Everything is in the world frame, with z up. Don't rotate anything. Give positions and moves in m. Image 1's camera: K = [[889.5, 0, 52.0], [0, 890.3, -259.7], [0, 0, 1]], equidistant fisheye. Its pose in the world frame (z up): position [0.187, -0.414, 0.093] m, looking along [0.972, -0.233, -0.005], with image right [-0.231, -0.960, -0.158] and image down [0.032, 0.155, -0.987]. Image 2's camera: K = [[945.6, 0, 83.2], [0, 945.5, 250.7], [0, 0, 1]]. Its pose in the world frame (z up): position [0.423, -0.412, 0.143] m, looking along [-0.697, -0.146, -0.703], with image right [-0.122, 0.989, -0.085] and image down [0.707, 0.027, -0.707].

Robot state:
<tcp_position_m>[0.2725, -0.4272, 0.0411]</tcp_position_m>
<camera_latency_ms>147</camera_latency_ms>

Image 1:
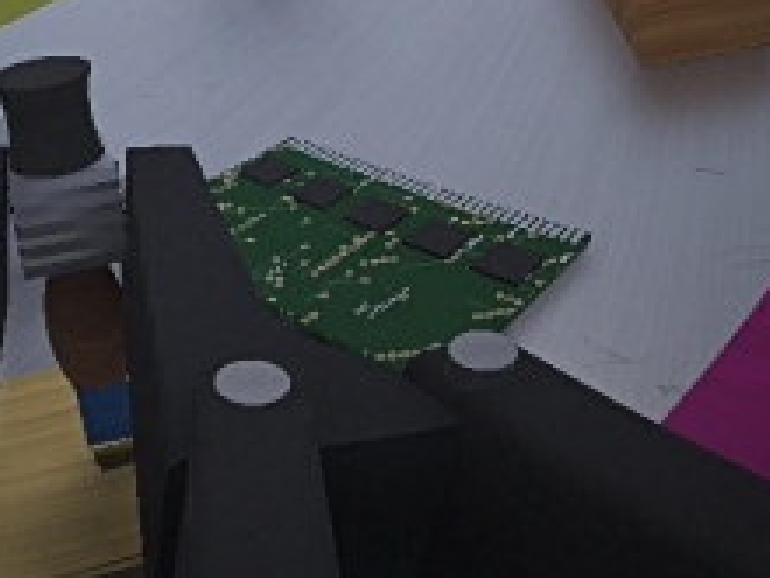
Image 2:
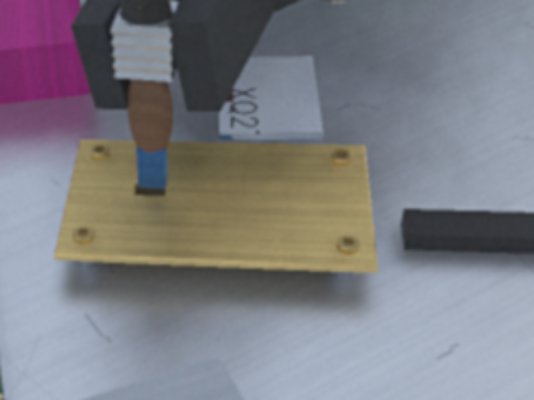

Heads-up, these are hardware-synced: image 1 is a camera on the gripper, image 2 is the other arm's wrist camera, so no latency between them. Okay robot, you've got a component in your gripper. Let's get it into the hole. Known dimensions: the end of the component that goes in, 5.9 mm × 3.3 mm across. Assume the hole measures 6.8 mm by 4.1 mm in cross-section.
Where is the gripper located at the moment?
[0.2725, -0.4272, 0.0411]
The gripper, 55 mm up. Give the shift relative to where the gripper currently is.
[0.0000, 0.0000, 0.0550]
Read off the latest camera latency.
147 ms
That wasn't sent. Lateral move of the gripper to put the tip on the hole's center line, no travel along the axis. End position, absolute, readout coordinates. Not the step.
[0.2712, -0.4281, 0.0411]
